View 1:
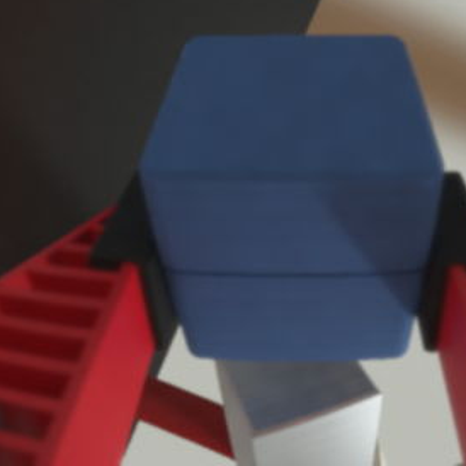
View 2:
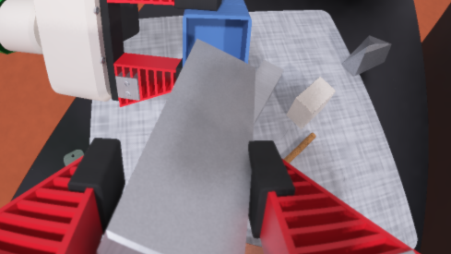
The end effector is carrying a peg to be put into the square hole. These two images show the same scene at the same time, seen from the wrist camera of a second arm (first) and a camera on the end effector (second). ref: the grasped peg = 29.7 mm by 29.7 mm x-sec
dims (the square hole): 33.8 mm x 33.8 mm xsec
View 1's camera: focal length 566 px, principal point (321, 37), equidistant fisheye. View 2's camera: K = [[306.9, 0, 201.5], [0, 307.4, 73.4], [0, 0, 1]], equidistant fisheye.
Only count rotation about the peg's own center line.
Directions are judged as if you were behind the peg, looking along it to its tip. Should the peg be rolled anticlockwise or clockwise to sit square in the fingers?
Anticlockwise

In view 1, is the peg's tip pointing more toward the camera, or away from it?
Toward
